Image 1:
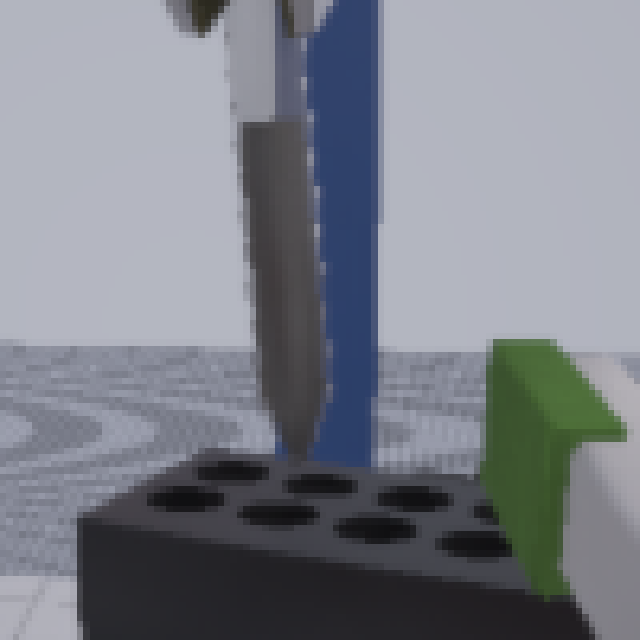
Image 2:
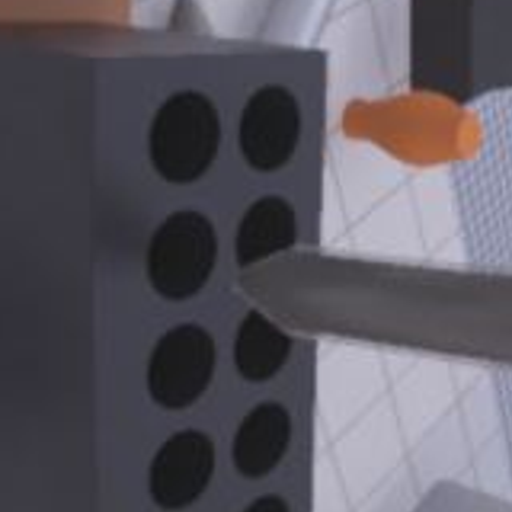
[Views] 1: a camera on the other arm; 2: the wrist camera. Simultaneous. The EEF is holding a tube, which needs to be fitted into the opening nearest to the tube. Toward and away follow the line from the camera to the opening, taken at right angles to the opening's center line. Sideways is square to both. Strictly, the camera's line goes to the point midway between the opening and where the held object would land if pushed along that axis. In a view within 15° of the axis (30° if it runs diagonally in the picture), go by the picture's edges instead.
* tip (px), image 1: [299, 461]
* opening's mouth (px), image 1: [278, 513]
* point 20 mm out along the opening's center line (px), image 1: [279, 401]
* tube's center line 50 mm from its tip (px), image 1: [275, 169]
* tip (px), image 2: [239, 280]
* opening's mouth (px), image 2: [183, 255]
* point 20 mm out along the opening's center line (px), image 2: [279, 286]
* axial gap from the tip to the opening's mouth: 8.9 mm
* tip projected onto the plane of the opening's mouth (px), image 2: [198, 266]
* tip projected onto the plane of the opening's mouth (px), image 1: [298, 510]

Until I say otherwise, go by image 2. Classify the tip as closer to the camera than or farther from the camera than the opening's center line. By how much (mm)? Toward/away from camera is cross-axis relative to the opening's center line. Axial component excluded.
farther, 3.9 mm

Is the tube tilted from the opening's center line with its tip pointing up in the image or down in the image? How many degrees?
down, 6°

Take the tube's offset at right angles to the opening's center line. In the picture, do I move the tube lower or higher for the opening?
Move it higher in the picture.

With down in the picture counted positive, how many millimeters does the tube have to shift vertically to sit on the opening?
-0.9 mm

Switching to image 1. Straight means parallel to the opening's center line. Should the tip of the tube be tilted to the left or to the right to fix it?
The tip should be tilted to the left.

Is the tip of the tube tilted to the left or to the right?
The tip is tilted to the right.
